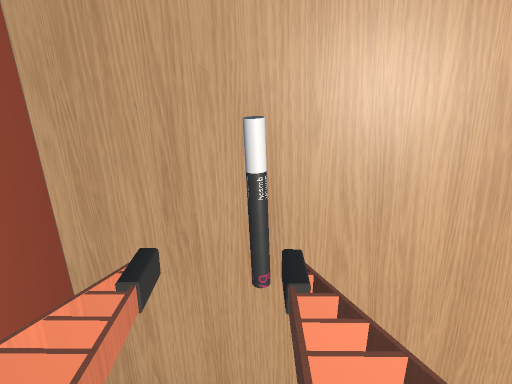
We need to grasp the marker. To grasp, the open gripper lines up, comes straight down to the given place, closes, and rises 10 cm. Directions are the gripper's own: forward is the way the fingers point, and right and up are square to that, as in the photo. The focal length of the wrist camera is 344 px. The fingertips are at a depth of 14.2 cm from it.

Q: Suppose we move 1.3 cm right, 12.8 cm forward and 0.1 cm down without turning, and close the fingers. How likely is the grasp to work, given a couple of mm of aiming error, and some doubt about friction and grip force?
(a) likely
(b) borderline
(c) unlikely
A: b

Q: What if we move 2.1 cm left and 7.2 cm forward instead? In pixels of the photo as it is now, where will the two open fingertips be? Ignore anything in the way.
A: [158, 200] and [240, 200]

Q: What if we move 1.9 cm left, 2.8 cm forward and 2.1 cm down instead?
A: [141, 269] and [239, 270]

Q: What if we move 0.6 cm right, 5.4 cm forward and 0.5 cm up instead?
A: [196, 202] and [286, 203]

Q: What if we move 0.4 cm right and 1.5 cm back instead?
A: [159, 282] and [294, 283]
